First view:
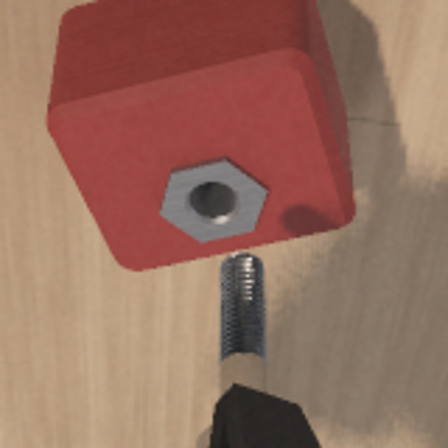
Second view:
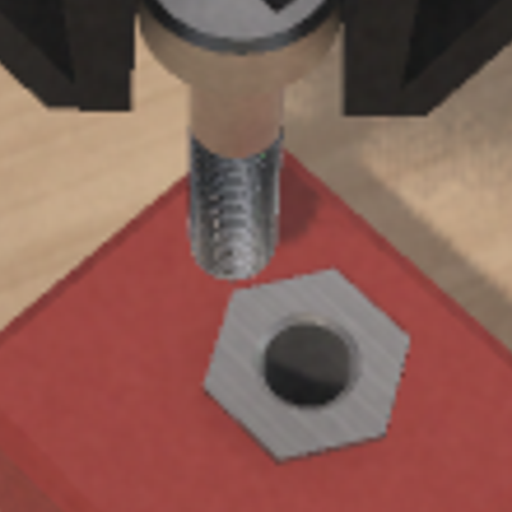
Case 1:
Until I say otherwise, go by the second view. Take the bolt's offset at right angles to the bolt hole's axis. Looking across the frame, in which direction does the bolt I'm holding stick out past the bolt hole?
To the left.

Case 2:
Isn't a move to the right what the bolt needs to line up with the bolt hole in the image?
Yes

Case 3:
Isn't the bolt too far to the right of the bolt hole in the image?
No

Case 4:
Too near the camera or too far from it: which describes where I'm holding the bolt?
Too far from it.
